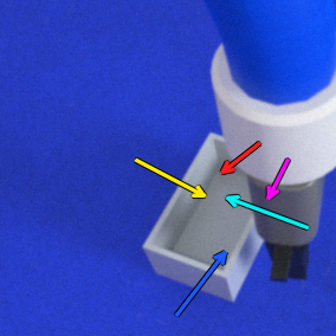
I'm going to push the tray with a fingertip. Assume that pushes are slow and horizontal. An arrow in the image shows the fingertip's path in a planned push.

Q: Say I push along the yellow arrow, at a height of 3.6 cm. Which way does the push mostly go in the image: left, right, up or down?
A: right

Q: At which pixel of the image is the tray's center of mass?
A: (222, 218)

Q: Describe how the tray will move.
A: It slides along with almost no turn.
